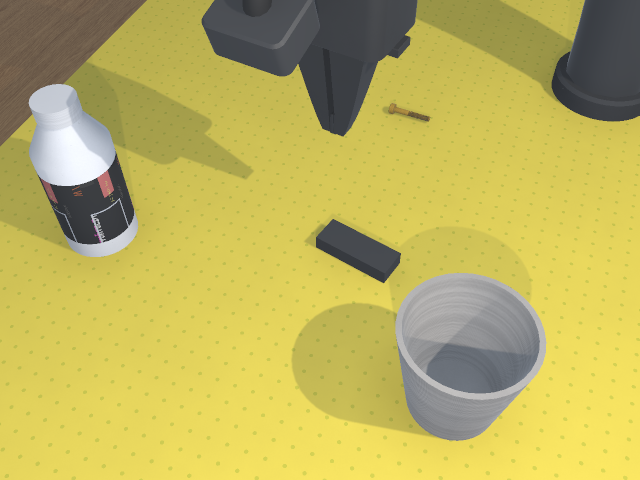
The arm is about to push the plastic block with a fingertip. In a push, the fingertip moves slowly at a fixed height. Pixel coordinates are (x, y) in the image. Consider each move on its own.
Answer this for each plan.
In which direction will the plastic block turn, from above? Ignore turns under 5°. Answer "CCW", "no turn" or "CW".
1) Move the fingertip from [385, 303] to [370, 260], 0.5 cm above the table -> CCW
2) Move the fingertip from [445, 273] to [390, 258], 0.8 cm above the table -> no turn
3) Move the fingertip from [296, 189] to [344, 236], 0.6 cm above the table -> no turn
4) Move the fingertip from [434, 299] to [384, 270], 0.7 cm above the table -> no turn
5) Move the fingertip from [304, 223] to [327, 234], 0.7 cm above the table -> no turn
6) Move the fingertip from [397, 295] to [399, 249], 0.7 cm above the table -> CCW
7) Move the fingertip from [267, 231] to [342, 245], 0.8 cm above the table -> no turn
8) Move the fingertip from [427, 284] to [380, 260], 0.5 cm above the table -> no turn
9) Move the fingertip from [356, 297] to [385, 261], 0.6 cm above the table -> CCW
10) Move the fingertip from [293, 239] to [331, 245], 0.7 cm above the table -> no turn
